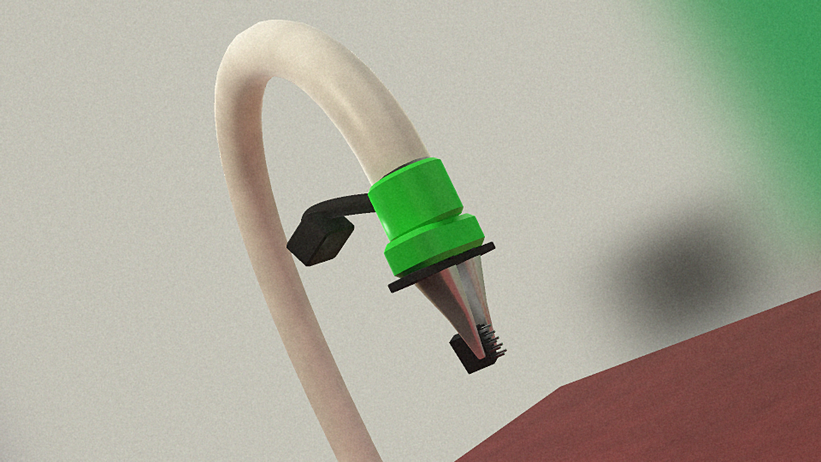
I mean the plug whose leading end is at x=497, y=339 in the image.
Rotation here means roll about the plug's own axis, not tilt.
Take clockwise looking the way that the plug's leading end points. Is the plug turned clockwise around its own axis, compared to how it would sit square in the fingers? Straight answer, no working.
yes
